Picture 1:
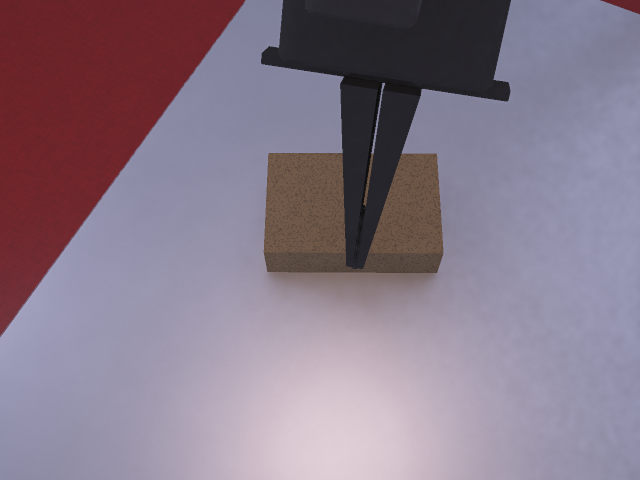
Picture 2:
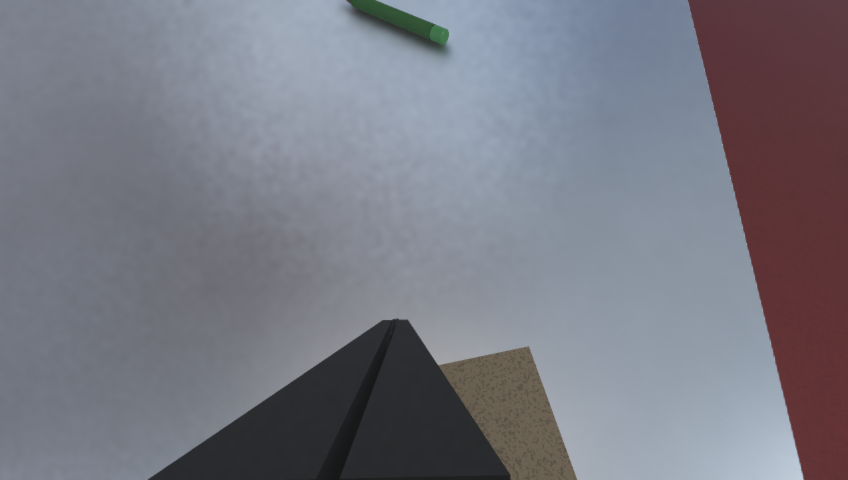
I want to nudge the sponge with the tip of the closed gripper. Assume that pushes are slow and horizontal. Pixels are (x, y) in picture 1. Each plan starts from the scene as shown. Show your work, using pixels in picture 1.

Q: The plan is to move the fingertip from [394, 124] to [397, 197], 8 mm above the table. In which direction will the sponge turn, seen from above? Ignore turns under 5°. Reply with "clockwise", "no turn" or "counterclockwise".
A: Center of mass: [352, 212]
Looking along the push, its line passes 28 mm left of the center of mass.
Pushing on the left turns it clockwise.
Answer: clockwise

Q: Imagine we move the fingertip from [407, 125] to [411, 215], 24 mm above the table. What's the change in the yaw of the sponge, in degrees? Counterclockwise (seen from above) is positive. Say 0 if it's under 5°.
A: Center of mass: [352, 212]
Looking along the push, its line passes 35 mm left of the center of mass.
Pushing on the left turns it clockwise.
Answer: -32
